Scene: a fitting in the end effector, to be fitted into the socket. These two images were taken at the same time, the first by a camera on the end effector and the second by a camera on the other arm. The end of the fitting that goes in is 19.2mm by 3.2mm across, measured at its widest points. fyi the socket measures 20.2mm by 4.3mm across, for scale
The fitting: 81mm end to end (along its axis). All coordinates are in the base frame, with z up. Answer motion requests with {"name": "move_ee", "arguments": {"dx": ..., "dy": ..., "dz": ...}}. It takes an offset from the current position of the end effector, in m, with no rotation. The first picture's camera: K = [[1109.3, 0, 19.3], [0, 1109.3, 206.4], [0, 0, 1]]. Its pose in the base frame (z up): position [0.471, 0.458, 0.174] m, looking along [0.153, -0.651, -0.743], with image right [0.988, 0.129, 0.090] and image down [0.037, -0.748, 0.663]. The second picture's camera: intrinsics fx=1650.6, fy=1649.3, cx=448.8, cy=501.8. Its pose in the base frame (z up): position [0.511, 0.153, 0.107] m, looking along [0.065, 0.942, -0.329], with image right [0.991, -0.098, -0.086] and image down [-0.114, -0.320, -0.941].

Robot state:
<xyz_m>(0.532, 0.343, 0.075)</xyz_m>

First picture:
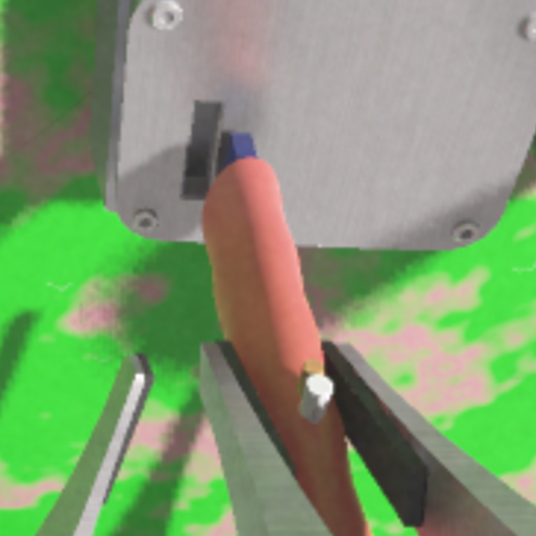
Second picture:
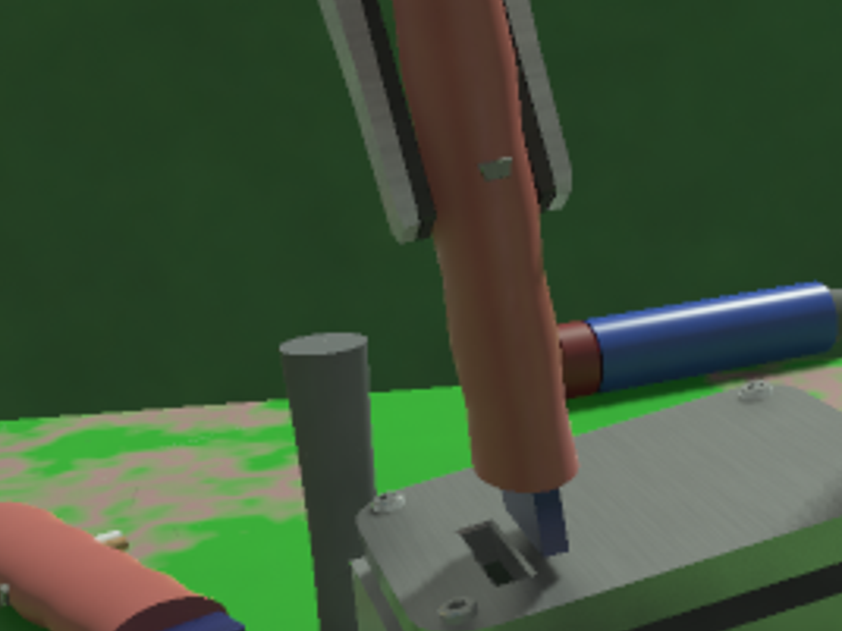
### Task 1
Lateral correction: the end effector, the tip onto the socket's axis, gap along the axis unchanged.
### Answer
{"name": "move_ee", "arguments": {"dx": -0.006, "dy": 0.002, "dz": -0.001}}
